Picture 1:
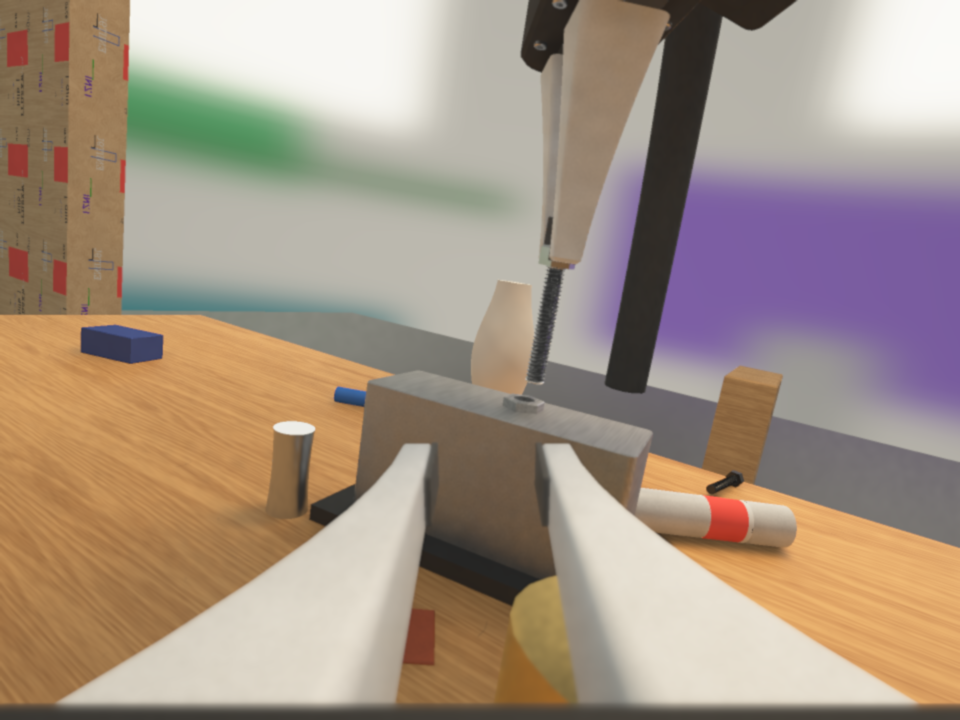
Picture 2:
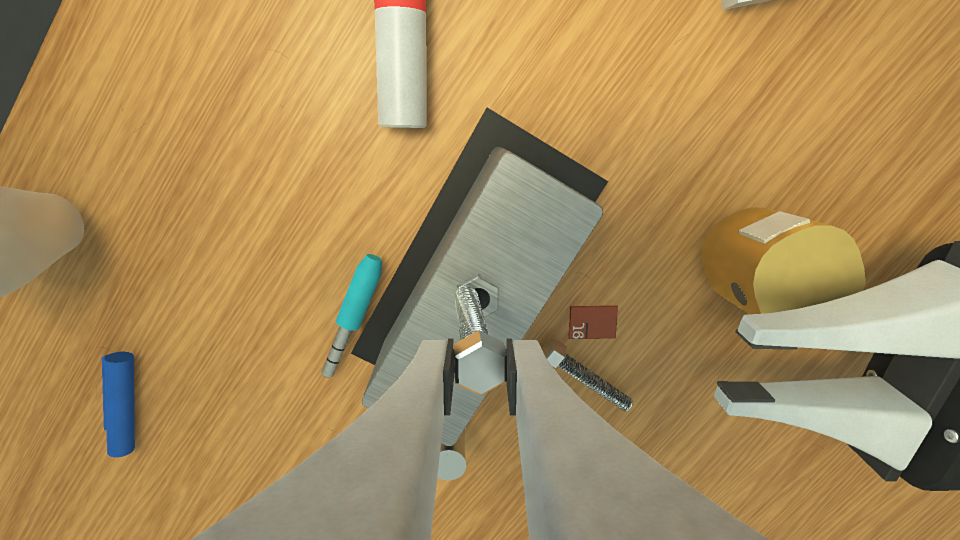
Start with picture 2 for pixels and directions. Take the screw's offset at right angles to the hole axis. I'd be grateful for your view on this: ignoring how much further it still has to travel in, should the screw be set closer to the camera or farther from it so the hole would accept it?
farther

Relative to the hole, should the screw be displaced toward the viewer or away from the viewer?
Away from the viewer

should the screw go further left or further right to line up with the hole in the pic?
further right

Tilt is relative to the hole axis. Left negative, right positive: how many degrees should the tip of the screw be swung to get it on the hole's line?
4°

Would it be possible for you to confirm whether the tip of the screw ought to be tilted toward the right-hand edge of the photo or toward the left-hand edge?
It ought to be tilted toward the right-hand edge.
